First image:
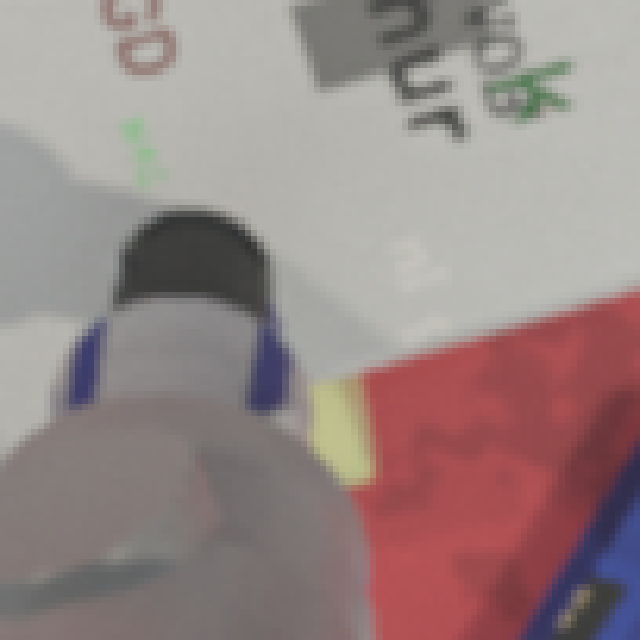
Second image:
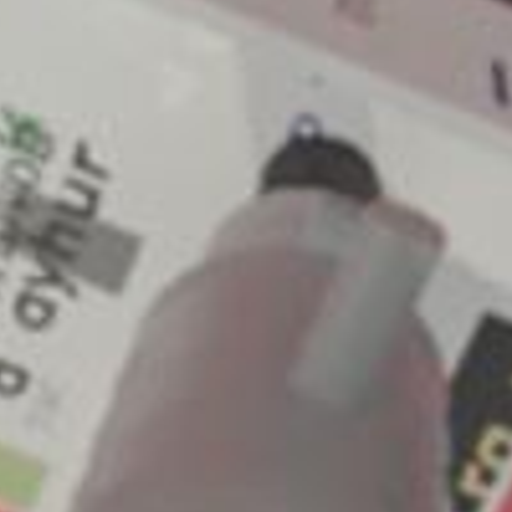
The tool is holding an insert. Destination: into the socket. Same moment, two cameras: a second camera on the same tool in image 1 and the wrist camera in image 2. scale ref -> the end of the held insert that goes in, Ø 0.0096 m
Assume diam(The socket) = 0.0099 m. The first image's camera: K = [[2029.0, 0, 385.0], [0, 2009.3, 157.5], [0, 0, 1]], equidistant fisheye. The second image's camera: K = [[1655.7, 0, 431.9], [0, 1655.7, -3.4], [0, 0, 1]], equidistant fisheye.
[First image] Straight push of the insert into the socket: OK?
Yes. It's lined up and straight, so guide it straight in.
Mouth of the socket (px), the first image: [194, 280]
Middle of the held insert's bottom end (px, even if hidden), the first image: [193, 291]
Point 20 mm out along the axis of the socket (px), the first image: [180, 433]
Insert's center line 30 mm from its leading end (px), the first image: [169, 549]
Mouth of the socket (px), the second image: [319, 193]
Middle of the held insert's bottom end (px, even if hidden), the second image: [318, 201]
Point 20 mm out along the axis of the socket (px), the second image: [300, 299]
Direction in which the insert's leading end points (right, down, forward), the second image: [0.00, -0.25, 0.97]
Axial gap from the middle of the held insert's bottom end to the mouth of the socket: 1.7 mm
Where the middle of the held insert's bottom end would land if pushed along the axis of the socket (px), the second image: [320, 193]
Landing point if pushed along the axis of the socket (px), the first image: [194, 280]
